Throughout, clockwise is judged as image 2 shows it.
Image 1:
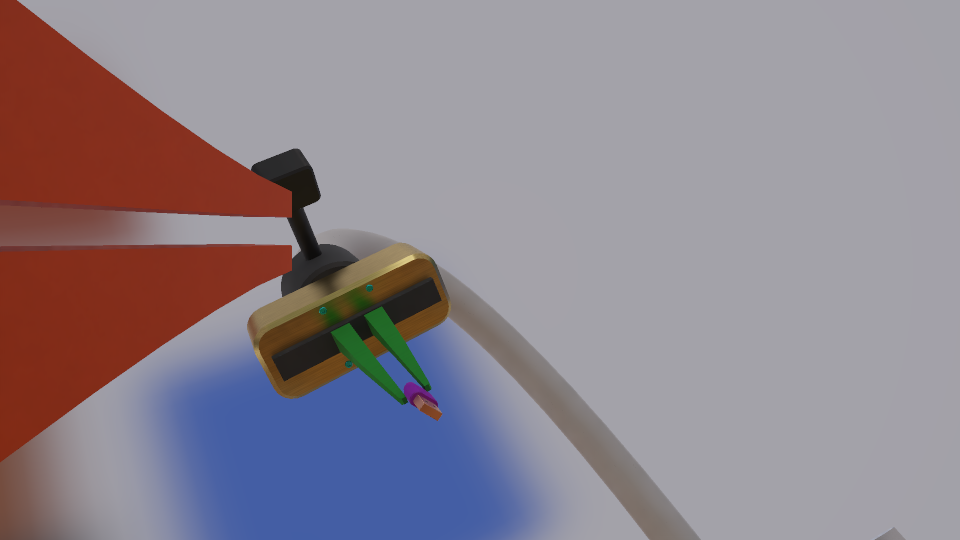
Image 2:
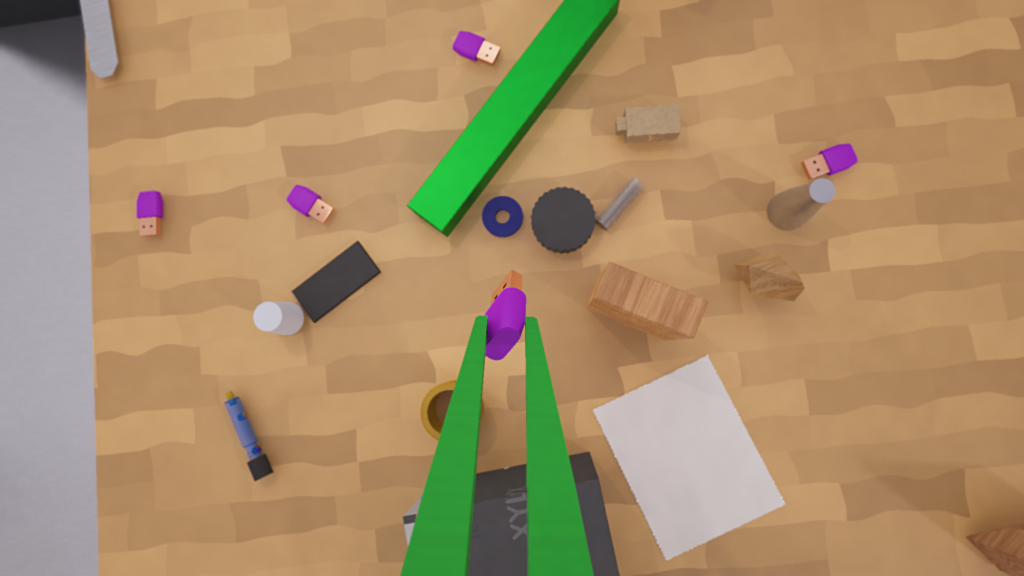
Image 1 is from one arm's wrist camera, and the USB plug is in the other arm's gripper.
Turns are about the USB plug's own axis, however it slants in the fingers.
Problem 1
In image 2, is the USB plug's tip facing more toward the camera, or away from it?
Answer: Away

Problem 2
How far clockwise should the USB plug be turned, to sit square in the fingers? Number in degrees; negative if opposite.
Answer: -31

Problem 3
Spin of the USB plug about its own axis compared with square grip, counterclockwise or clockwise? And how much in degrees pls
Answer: Clockwise, 31°

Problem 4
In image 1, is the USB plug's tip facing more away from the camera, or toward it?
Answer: Toward
